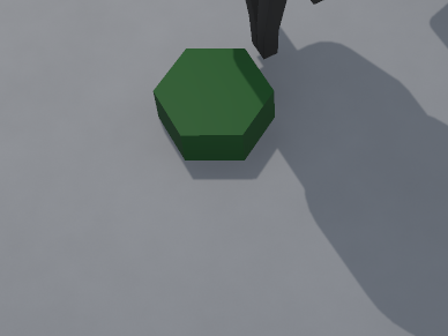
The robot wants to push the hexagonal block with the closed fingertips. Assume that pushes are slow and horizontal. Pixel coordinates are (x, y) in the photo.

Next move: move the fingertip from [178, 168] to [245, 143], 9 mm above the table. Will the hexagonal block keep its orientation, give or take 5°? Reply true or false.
false
